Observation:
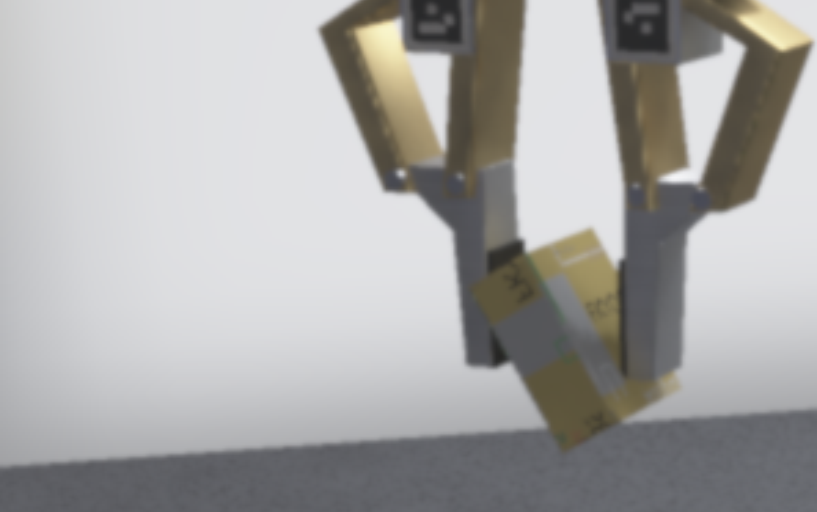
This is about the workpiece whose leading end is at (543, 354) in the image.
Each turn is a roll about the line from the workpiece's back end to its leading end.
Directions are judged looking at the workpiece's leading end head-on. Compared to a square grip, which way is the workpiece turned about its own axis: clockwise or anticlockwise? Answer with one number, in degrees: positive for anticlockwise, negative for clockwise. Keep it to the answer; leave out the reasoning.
31

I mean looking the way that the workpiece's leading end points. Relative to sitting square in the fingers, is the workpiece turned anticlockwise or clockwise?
Clockwise

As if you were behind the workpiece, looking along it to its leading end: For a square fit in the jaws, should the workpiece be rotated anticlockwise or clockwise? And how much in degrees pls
31° anticlockwise

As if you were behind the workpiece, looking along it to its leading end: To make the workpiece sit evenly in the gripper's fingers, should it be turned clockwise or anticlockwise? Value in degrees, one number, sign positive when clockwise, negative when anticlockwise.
-31
